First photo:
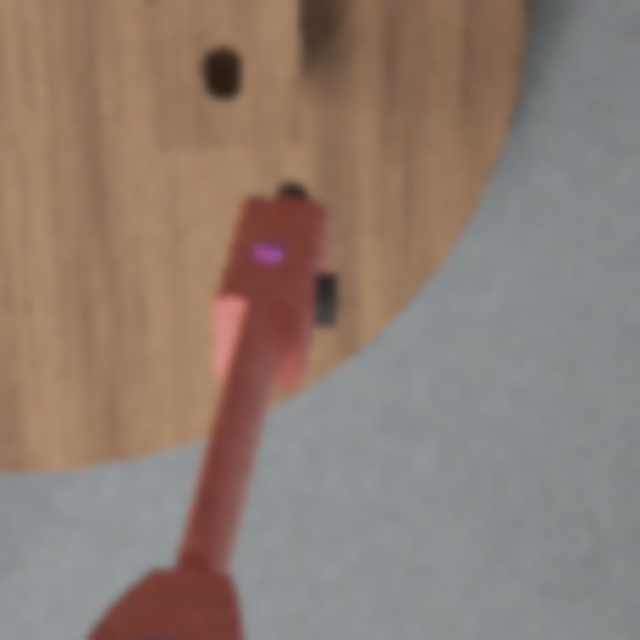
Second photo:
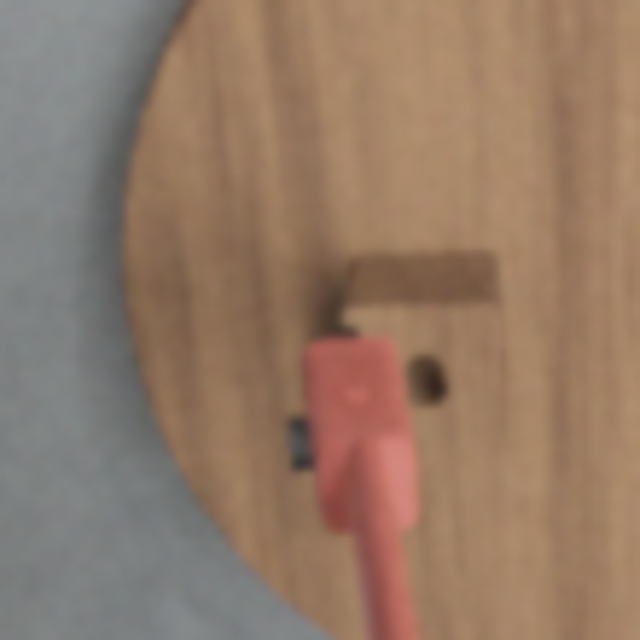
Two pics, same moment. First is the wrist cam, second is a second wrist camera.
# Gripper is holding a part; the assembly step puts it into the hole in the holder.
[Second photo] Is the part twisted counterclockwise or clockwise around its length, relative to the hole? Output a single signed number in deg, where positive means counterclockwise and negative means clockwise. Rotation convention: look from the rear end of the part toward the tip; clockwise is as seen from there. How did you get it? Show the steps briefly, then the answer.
Across its tip, its midline runs from (325, 351) to (364, 348)
Matched to the hole, that would run from (325, 351) to (364, 347)
So it's rolled about 1° clockwise
=> -1
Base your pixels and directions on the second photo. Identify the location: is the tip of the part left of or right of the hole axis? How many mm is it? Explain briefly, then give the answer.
Tip at (344, 349), hole at (426, 381)
Gap along the axis ≈ 6.5 mm
Pushed straight in, it lands at (350, 301)
Its miss has a component of 82.5 px left
Scale that way ≈ 14.35 px/mm
Offset = 82.5 / 14.35 = 5.7 mm
=> 5.7 mm left
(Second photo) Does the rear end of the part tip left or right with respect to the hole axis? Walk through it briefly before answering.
Tip at (344, 349)
30 mm back along its center line: (388, 617)
If it were straight, that would be at (313, 614)
The difference has a component of 74.4 px right
At about 17.14 px/mm, that's 74.4 / 17.14 = 4.3 mm
Its rear end leans asin(4.3 / 30) = 8° that way, so its tip points left
=> Right
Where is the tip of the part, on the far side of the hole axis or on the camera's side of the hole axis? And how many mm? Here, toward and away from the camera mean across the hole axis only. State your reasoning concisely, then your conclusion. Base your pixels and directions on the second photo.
The second photo: tip at (344, 349), hole at (426, 381)
The first photo: tip at (293, 204), hole at (223, 73)
Let g be the gap along the axis, d the offset away from the second photo's camera, and s the offset to the right in the second photo
s ≈ -5.7 mm
In the second photo it looks -1.7 mm out along the axis: 0.52 g + 0.85 d + 0.02 s = -1.7
In the first photo it looks 8.8 mm out along the axis: 0.52 g - 0.85 d - 0.08 s = 8.8
Solving: g = 6.5 mm, d = -5.8 mm
=> 5.8 mm to the camera's side
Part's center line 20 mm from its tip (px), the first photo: (250, 376)
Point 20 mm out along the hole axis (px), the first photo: (218, 239)
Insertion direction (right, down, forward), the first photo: [0.01, -0.69, 0.72]
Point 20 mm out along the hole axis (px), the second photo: (414, 544)
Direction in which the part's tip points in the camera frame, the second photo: [-0.15, -0.64, 0.75]
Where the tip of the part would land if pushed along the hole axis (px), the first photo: (292, 153)
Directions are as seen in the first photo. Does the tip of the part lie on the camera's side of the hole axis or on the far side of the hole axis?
Far side
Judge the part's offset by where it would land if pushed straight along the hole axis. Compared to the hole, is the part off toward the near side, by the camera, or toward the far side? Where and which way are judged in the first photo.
Toward the far side, 6.5 mm.
